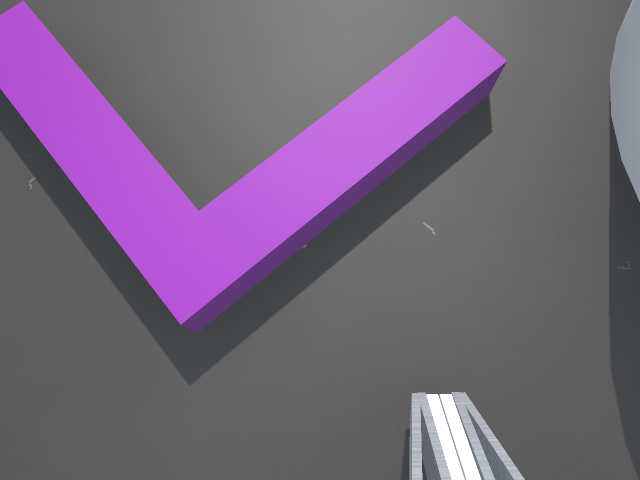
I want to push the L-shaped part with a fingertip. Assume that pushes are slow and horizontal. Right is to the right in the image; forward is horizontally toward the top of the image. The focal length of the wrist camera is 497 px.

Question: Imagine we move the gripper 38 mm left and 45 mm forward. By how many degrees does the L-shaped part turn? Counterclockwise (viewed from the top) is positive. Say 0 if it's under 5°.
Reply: 0
